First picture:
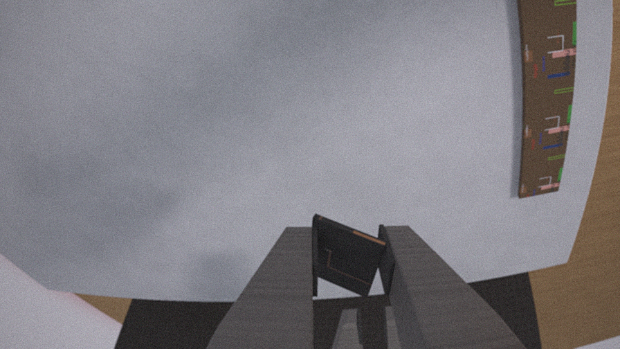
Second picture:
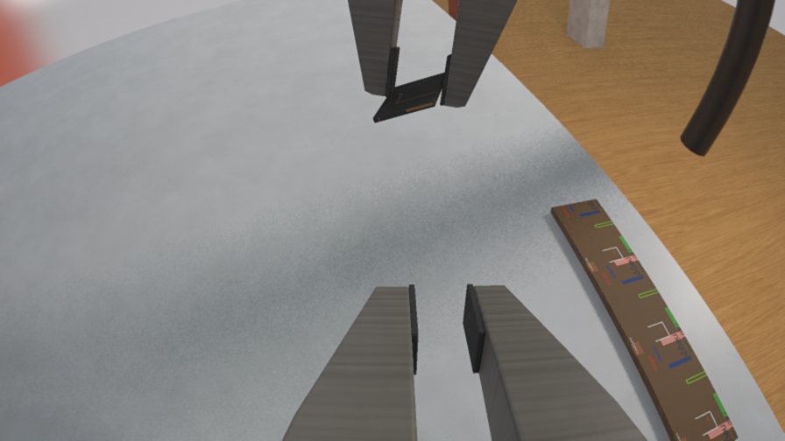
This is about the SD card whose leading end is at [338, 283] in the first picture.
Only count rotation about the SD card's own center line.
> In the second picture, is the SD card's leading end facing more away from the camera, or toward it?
Toward

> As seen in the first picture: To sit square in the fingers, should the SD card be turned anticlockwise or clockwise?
Anticlockwise

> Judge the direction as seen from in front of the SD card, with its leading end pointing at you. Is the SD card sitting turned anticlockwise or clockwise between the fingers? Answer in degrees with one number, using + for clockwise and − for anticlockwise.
-27
